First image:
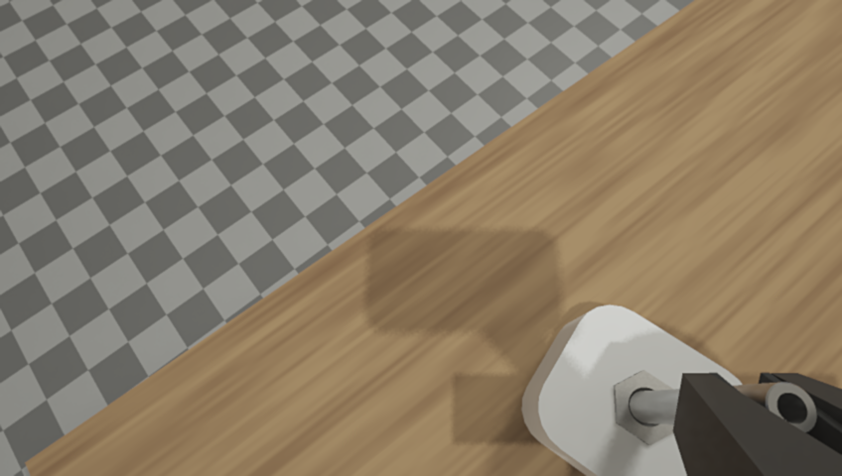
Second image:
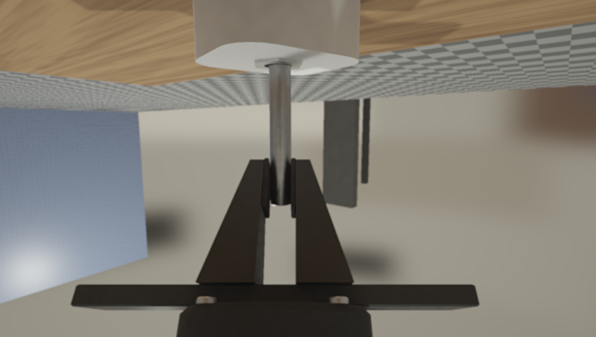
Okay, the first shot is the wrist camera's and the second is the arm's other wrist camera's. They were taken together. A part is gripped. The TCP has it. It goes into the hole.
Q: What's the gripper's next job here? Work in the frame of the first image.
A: Shift the part 0.7 mm away from the camera. Then push it straight in.
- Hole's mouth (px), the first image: [647, 406]
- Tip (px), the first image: [644, 406]
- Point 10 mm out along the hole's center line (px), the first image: [666, 407]
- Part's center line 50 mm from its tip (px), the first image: [788, 408]
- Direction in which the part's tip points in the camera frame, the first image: [0.00, 0.35, 0.94]
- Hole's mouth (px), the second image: [277, 66]
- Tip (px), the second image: [279, 66]
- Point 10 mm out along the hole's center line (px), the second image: [278, 94]
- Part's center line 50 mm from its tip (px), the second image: [280, 201]
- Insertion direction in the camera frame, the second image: [0.00, -0.99, -0.13]
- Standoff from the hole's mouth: 0.2 mm
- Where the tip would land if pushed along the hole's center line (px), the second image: [279, 66]
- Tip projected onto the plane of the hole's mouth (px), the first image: [644, 406]
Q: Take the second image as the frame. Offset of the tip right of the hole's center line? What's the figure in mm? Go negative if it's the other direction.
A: 0.7
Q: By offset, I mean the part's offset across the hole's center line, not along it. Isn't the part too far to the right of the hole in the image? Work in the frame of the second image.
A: Yes
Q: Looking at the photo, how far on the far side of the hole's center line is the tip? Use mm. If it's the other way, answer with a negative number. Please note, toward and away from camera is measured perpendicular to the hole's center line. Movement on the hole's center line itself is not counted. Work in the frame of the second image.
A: -0.1
